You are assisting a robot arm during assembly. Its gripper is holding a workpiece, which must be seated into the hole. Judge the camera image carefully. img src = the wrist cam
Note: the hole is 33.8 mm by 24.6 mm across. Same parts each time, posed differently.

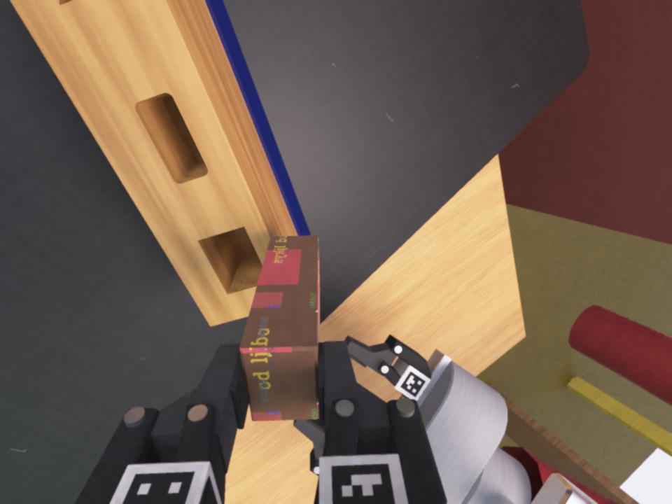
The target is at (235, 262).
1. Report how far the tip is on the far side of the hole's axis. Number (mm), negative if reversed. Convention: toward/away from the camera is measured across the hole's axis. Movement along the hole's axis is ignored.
-12.1
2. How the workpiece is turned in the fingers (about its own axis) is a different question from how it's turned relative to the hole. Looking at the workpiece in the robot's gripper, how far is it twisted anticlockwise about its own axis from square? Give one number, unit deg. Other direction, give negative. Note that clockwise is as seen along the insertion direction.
0
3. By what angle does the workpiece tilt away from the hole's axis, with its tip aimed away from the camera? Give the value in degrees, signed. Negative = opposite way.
0
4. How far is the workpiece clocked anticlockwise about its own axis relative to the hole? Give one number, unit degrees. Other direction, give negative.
-17
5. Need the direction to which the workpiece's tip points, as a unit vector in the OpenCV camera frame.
[-0.04, -0.47, 0.88]
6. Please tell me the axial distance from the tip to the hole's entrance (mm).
7.1

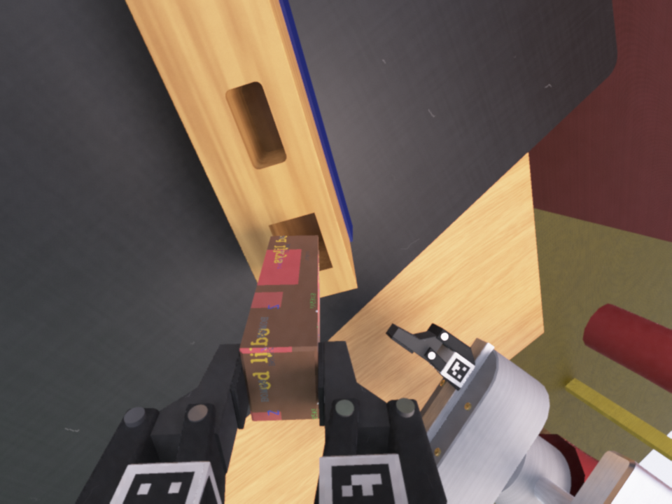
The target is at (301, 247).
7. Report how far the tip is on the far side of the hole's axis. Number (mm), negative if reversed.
1.0
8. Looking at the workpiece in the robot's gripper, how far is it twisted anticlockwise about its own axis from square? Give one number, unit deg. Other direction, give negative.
0
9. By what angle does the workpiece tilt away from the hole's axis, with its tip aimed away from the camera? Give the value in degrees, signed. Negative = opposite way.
0
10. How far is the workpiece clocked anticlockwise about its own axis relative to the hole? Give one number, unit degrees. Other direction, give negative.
-16
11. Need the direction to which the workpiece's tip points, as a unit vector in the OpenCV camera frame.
[-0.04, -0.47, 0.88]
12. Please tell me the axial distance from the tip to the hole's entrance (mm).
15.9

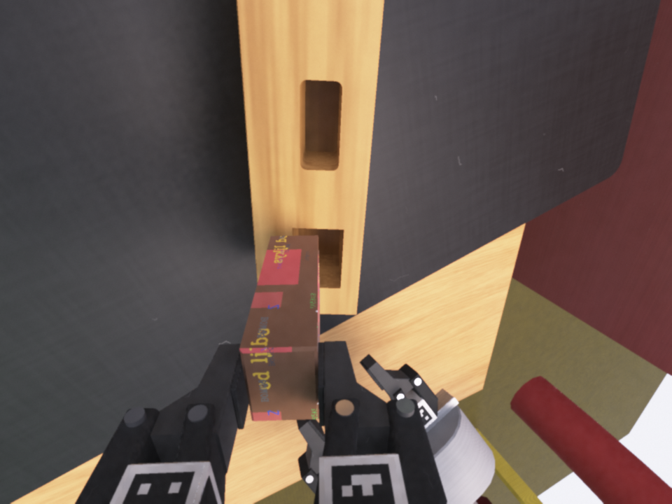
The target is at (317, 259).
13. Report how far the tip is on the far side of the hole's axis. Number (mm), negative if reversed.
1.7
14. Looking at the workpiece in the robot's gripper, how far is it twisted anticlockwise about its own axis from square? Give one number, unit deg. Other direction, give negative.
0
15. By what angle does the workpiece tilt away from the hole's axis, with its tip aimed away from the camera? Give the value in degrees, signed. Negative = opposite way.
0
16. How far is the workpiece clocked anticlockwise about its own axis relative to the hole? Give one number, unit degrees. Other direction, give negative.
2
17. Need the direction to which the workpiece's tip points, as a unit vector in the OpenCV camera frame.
[-0.04, -0.47, 0.88]
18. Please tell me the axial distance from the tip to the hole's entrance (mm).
3.3

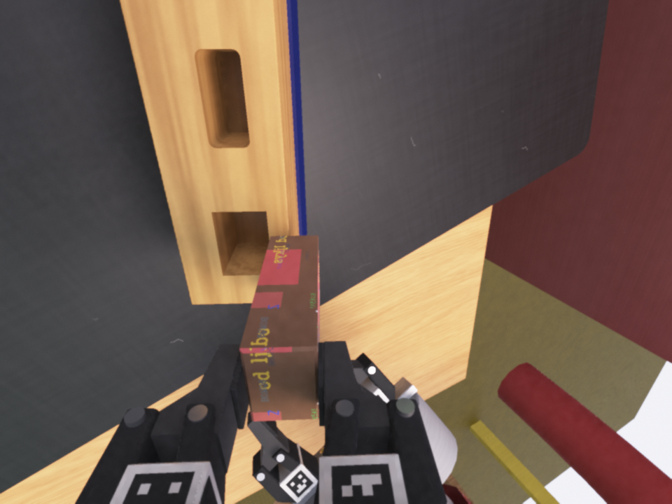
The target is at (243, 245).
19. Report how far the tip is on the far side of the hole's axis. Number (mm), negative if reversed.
3.1
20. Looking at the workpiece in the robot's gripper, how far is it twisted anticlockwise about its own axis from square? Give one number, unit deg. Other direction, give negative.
0
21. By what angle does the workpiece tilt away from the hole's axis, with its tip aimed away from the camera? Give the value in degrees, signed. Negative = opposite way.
0
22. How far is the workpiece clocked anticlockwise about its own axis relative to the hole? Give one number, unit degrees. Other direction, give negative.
0
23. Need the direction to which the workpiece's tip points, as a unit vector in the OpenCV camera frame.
[-0.04, -0.47, 0.88]
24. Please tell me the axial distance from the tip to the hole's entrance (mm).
0.2

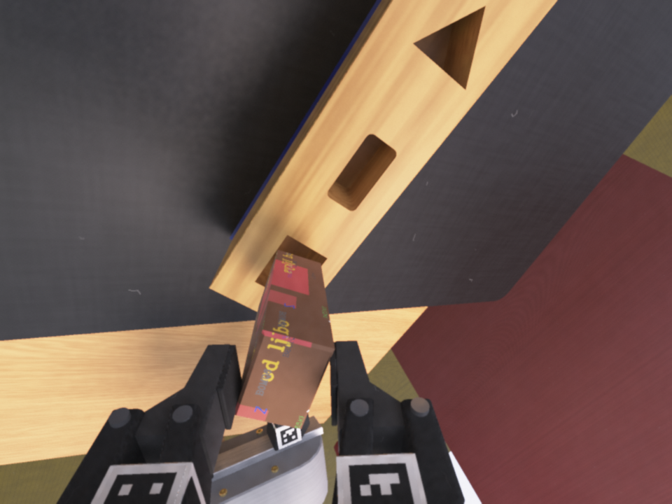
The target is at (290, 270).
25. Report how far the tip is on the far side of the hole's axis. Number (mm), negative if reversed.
0.2
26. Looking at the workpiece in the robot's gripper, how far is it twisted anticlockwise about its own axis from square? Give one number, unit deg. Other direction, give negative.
-21
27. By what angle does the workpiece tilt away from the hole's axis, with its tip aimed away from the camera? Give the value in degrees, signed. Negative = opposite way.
10
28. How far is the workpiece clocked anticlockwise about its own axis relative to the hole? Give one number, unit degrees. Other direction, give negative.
14
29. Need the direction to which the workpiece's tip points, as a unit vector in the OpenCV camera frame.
[-0.10, -0.32, 0.94]
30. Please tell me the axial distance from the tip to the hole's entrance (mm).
12.8

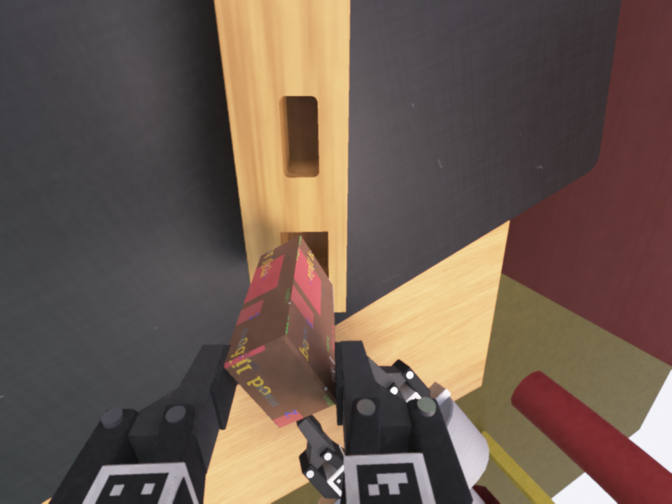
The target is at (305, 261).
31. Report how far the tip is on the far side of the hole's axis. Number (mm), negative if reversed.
-2.1
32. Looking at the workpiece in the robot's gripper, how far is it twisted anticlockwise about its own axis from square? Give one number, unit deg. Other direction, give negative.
29
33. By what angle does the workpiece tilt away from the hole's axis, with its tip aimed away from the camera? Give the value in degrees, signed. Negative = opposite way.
1
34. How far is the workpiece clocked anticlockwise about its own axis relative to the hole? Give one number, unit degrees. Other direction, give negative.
29
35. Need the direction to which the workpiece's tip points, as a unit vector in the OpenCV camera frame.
[-0.03, -0.43, 0.90]
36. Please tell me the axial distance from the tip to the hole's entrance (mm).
13.7

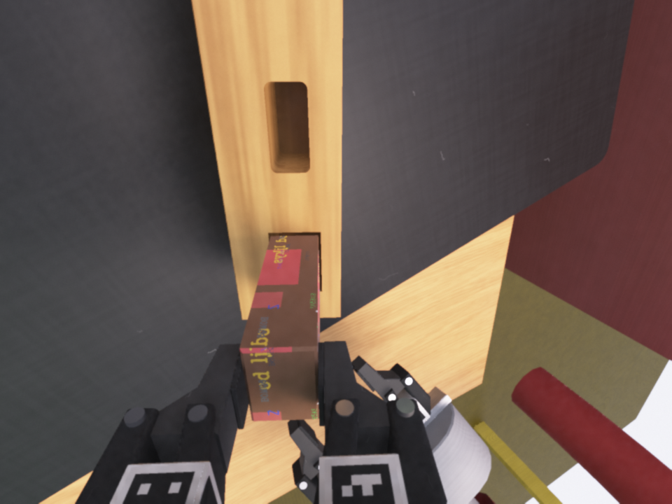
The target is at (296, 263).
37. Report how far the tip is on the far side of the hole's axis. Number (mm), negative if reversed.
0.0
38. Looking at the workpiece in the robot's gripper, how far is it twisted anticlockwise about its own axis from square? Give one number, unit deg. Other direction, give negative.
0
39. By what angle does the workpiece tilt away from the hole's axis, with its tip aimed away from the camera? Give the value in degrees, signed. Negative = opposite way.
0
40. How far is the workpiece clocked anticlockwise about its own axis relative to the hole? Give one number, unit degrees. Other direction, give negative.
0
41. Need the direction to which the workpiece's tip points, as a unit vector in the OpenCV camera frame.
[-0.04, -0.47, 0.88]
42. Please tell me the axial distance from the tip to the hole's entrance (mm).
0.2

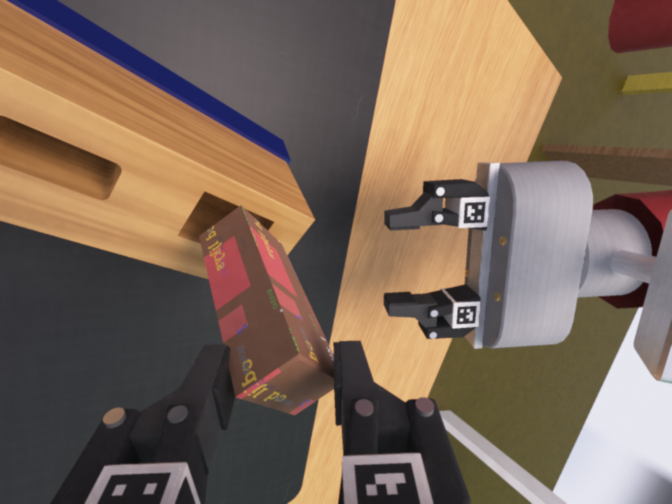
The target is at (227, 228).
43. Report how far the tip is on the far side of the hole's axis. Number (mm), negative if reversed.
4.7
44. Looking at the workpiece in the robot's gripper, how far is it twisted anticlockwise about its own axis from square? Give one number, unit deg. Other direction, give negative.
28
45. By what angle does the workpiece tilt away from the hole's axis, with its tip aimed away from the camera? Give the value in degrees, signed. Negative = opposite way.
-3
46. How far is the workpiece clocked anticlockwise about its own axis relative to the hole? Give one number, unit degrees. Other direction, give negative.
-22
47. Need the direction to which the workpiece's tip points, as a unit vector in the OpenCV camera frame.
[-0.39, -0.65, 0.65]
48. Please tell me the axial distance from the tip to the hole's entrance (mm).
3.5
